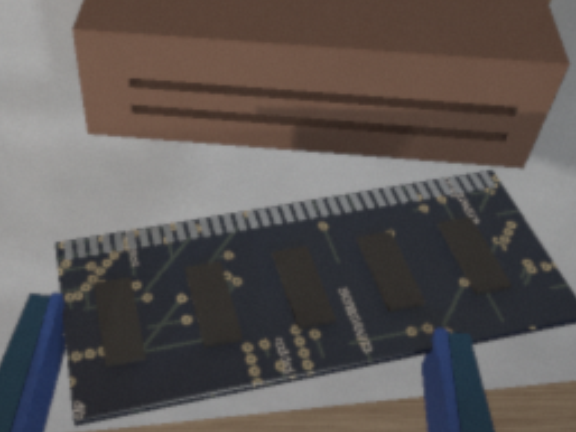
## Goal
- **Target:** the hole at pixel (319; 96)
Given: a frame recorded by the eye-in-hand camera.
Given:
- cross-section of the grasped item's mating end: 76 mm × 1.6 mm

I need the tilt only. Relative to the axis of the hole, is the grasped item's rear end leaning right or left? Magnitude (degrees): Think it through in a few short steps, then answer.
Leading end at [283, 206]
30 mm back along its center line: [343, 365]
If it were straight, that would be at [276, 368]
The difference has a component of 67.8 px right
At about 7.17 px/mm, that's 67.8 / 7.17 = 9.5 mm
Its rear end leans asin(9.5 / 30) = 18° that way, so its leading end points left
Answer: right, 18°

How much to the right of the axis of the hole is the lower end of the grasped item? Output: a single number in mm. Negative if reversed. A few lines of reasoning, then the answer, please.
Leading end at [283, 206], hole at [319, 96]
Gap along the axis ≈ 32.0 mm
Pushed straight in, it lands at [288, 83]
Its miss has a component of 31.2 px left
Scale that way ≈ 5.09 px/mm
Offset = 31.2 / 5.09 = 6.1 mm
Answer: -6.1

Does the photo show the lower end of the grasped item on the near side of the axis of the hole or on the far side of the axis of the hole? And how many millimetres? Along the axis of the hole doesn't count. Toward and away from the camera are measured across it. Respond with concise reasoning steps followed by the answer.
Leading end at [283, 206], hole at [319, 96]
Gap along the axis ≈ 32.0 mm
Pushed straight in, it lands at [288, 83]
Its miss has a component of 13.5 px to the near side
Scale that way ≈ 3.83 px/mm
Offset = 13.5 / 3.83 = 3.5 mm
Answer: near side, 3.5 mm

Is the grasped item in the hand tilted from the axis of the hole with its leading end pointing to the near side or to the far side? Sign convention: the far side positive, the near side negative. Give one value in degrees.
-1
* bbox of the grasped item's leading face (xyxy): [64, 170, 483, 246]
